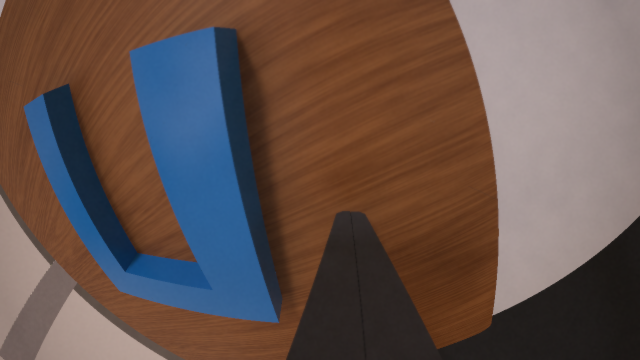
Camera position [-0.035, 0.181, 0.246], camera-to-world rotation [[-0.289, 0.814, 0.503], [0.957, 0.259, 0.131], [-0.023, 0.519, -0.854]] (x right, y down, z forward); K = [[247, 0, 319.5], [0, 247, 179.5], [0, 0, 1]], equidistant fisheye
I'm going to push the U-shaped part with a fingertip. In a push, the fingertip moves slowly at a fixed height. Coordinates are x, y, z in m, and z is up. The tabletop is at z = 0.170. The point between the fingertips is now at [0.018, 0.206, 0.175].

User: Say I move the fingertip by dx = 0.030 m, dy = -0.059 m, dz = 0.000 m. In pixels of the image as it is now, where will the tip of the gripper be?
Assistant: [196, 230]

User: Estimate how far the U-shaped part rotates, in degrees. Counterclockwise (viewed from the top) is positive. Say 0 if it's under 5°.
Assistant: 0
